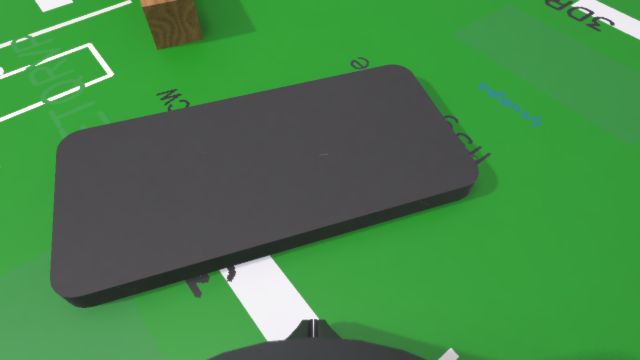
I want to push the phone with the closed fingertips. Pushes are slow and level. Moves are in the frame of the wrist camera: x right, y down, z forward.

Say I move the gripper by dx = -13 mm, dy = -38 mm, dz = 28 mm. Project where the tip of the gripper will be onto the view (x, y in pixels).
[277, 193]

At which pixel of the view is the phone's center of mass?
[266, 163]

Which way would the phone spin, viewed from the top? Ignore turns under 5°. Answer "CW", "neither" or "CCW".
neither
